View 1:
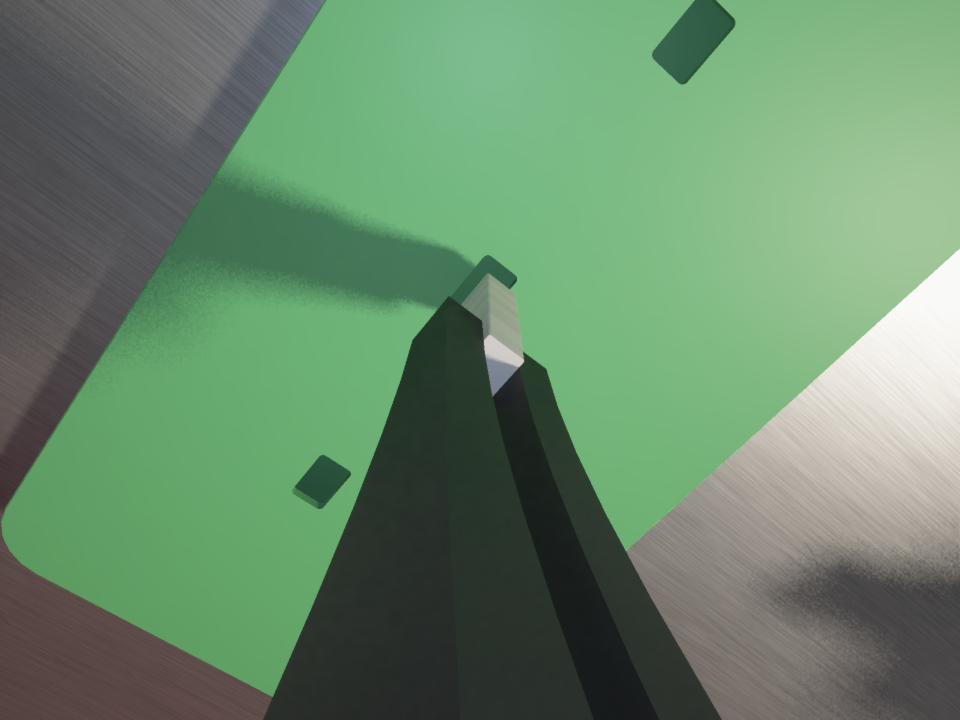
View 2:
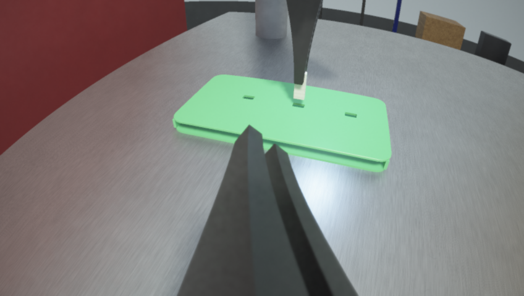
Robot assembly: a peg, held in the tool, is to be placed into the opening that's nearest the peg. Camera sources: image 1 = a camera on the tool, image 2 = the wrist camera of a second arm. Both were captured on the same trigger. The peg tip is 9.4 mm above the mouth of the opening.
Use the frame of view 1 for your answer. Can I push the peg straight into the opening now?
Yes. It's lined up and straight, so slide it straight in.
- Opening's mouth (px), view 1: (482, 290)
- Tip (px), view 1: (482, 306)
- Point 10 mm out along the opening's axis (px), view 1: (482, 308)
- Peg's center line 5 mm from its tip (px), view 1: (482, 316)
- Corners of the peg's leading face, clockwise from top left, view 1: (487, 272), (515, 294), (476, 339), (449, 318)
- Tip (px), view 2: (299, 97)
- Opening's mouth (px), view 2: (298, 105)
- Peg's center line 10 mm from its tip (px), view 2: (299, 89)
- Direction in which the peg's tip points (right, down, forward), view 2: [0.00, 0.77, 0.63]
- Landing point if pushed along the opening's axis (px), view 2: (298, 105)
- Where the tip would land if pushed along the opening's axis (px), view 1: (482, 290)
